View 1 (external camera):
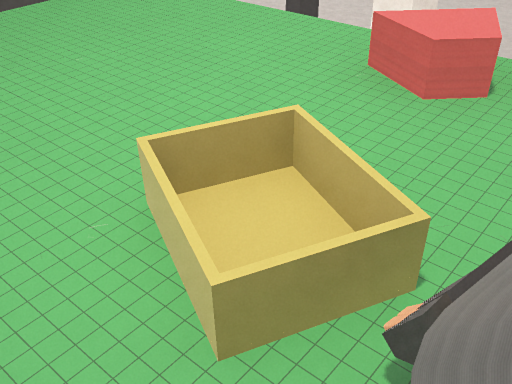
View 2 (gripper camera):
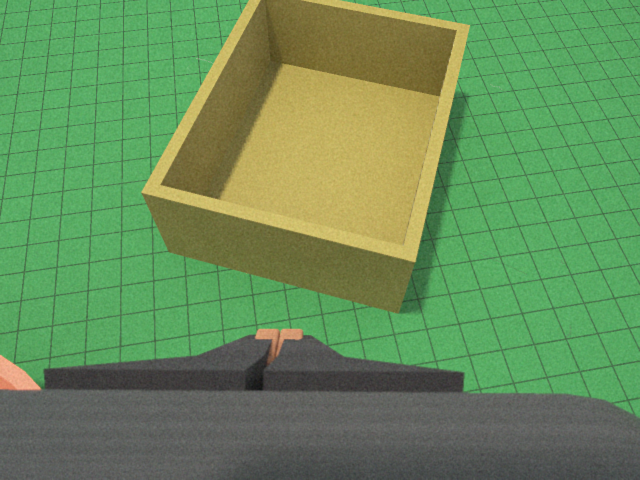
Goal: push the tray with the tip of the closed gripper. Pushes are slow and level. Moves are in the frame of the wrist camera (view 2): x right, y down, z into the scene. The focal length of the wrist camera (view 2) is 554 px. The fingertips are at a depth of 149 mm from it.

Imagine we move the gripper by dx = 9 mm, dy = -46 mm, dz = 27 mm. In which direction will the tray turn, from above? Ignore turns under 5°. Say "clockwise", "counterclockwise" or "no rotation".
no rotation

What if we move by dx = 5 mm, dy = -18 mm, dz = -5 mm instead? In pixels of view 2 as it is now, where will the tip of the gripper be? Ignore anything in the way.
[297, 280]

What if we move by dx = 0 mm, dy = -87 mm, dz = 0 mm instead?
[280, 23]

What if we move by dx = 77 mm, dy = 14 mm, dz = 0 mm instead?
[566, 399]

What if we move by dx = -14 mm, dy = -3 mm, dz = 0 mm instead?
[230, 337]

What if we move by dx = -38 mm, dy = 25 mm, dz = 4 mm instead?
[143, 434]

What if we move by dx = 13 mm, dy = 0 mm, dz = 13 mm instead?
[326, 338]

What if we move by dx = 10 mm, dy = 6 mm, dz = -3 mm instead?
[315, 371]
